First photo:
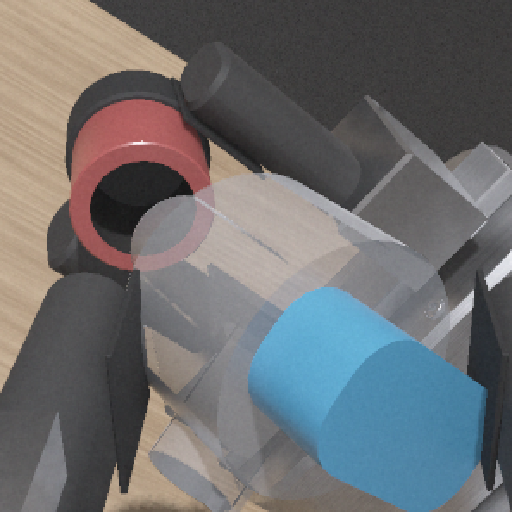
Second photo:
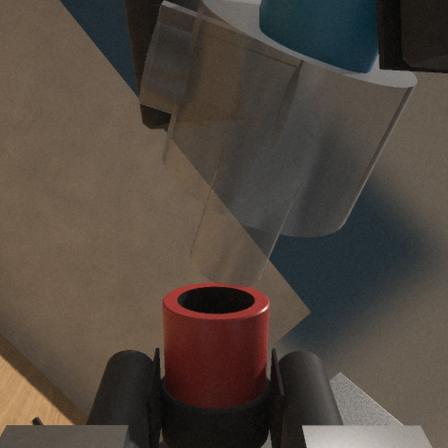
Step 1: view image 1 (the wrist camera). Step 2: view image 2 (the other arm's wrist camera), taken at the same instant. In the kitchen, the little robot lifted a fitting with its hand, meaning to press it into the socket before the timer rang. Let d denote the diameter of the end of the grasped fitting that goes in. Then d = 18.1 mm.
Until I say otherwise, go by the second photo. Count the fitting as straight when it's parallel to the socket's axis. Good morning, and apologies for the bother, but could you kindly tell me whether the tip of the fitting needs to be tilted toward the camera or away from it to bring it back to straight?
Toward
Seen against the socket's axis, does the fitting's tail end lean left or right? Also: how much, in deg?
17° right
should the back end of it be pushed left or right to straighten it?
left
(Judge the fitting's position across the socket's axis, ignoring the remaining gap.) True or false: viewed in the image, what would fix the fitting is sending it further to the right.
False
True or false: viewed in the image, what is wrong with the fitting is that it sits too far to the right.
True
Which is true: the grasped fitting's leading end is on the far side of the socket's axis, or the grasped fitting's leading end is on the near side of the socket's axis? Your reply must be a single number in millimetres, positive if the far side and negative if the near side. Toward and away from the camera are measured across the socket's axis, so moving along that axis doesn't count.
-4.7
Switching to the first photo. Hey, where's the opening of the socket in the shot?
(143, 209)
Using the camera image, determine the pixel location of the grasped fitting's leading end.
(173, 240)
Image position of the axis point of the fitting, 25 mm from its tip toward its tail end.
(244, 296)
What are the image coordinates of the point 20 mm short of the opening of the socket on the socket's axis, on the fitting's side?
(148, 258)
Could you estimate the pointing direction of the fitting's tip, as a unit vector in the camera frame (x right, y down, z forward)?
[-0.59, -0.36, 0.72]
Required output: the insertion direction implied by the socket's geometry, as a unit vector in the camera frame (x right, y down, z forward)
[-0.22, -0.44, 0.87]
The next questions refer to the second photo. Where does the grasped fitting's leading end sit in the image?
(225, 264)
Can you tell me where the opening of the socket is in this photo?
(216, 299)
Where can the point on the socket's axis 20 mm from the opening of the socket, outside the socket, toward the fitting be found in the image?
(216, 221)
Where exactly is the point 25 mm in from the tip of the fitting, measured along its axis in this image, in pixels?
(260, 171)
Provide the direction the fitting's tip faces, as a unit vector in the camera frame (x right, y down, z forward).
[-0.30, 0.73, 0.62]
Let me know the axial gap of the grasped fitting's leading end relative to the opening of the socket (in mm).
10.7
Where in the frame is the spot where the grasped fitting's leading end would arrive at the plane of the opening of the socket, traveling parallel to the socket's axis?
(224, 306)
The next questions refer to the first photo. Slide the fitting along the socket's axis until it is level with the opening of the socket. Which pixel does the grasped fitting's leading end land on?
(170, 215)
